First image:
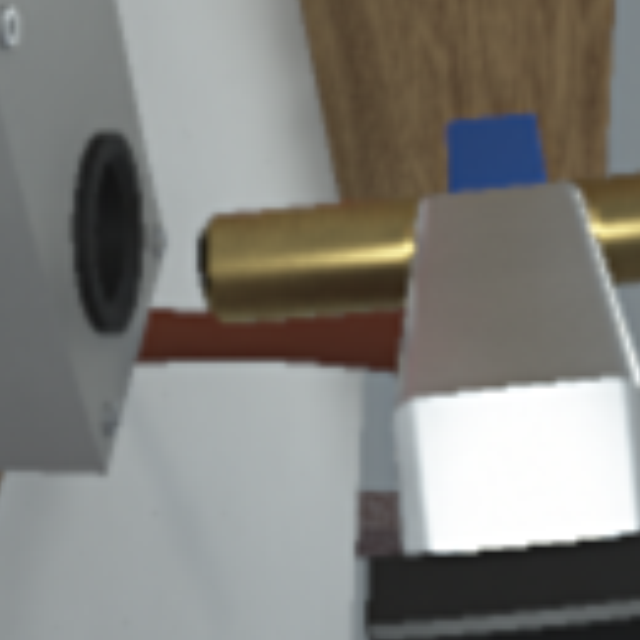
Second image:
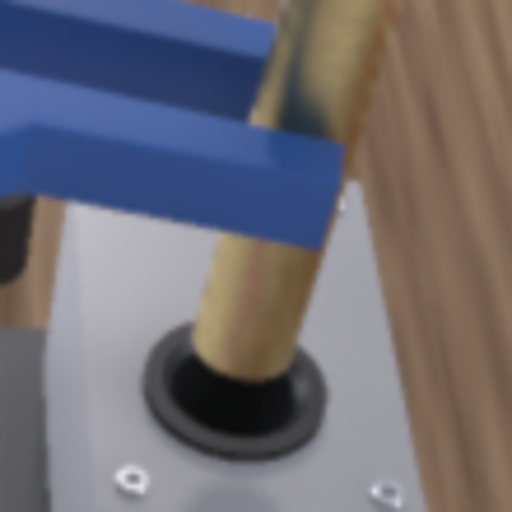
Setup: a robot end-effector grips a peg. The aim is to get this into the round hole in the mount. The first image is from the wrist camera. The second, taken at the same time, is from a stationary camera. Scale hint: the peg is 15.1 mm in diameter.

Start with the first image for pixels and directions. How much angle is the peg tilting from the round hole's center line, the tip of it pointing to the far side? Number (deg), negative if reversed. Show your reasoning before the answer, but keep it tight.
If it were straight, the peg would be seen about 77° from end-on
It's seen about 78° from end-on
Its tail end leans 78 - 77 = 1° to the far side, so its tip points to the near side
Final answer: -1
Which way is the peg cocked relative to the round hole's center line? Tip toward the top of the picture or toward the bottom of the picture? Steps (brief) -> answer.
Tip at (206, 269)
50 mm back along its center line: (570, 235)
If it were straight, that would be at (572, 265)
The difference has a component of 30.1 px toward the top of the picture
At about 7.45 px/mm, that's 30.1 / 7.45 = 4.0 mm
Its tail end leans asin(4.0 / 50) = 5° that way, so its tip points toward the bottom of the picture
Final answer: Down
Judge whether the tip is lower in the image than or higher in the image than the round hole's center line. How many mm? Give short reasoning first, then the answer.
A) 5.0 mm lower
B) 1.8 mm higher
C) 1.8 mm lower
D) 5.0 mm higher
Tip at (206, 269), round hole at (118, 232)
Gap along the axis ≈ 12.0 mm
Pushed straight in, it lands at (122, 269)
Its miss has a component of 36.5 px toward the bottom of the picture
Scale that way ≈ 7.29 px/mm
Offset = 36.5 / 7.29 = 5.0 mm
Final answer: A
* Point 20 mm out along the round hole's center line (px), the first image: (260, 232)
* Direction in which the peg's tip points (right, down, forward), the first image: [-0.99, 0.10, -0.01]
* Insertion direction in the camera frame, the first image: [-1.00, 0.02, 0.02]
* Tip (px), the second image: (239, 352)
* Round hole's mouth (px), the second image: (235, 383)
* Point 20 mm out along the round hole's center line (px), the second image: (256, 289)
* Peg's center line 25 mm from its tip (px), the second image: (277, 223)
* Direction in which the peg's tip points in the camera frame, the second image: [-0.12, 0.80, 0.59]
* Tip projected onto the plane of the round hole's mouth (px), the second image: (227, 408)
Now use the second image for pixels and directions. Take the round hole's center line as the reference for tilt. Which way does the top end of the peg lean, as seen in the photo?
Right
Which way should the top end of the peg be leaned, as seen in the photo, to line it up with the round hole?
Left
